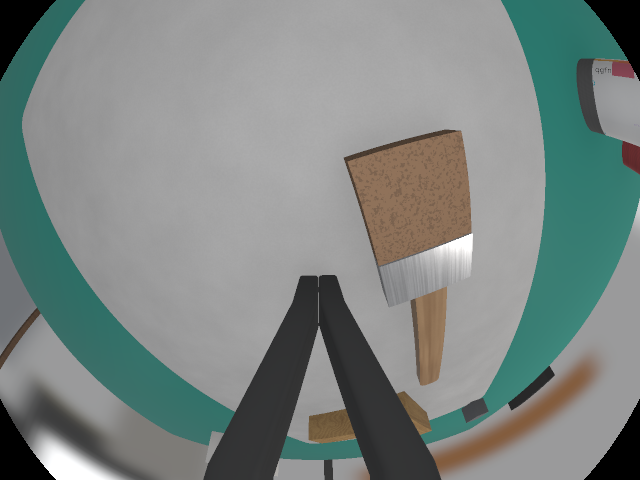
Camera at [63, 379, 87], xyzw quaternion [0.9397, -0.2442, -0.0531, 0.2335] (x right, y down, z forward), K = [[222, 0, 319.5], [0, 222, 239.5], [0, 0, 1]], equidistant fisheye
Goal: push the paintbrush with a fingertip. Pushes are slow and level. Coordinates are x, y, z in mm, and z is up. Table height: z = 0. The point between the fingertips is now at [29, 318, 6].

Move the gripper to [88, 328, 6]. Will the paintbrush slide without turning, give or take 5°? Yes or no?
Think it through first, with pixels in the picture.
The push goes from [318, 290] to [425, 219].
In the picture, it goes mostly right.
The center of mass is at [427, 292].
The push's line passes above the center of mass.
Pushing right, above the center of mass, turns it clockwise.
Answer: No

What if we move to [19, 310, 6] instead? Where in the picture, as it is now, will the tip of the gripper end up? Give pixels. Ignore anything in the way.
[308, 308]

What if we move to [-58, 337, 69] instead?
[139, 402]

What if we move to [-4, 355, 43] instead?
[181, 318]
